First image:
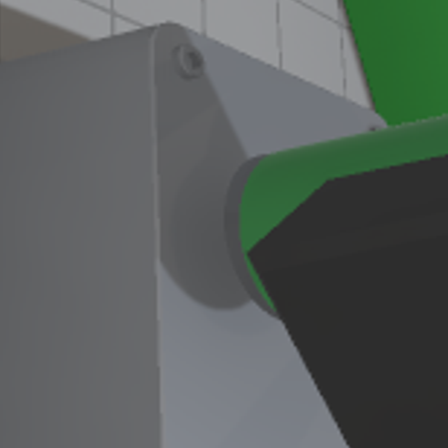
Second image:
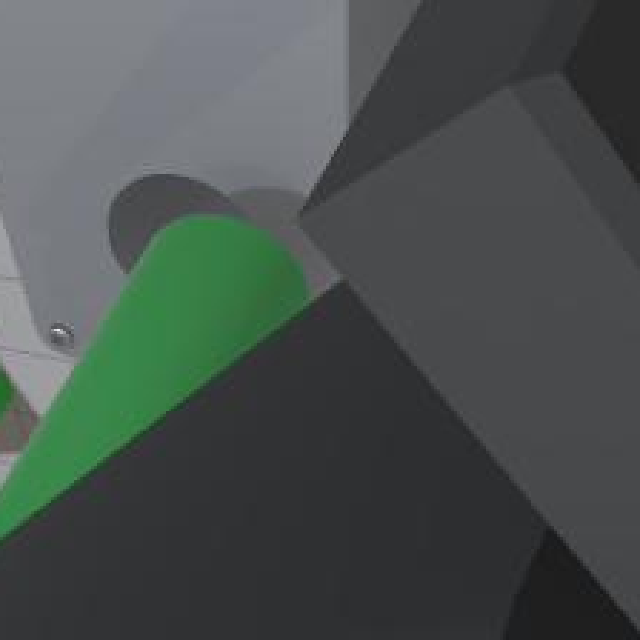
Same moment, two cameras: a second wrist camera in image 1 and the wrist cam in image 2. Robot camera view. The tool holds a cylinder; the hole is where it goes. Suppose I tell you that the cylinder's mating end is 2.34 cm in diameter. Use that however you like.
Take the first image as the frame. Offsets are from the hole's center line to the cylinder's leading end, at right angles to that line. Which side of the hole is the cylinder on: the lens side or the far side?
the lens side

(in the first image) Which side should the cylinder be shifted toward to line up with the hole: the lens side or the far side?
the far side

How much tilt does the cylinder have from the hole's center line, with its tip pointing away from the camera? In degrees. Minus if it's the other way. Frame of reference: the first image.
2

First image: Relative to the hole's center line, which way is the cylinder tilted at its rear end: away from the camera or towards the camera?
Towards
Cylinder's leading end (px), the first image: [303, 237]
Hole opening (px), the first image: [284, 238]
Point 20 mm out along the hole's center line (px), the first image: [420, 205]
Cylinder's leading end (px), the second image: [223, 291]
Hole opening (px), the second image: [184, 249]
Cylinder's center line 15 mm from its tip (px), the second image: [173, 376]
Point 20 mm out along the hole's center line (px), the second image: [118, 358]
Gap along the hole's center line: 10 mm
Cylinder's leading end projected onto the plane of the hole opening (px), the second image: [257, 234]
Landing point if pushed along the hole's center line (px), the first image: [229, 255]

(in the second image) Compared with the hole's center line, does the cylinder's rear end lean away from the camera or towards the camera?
Towards

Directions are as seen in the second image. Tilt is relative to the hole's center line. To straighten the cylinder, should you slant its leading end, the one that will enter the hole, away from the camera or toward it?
toward
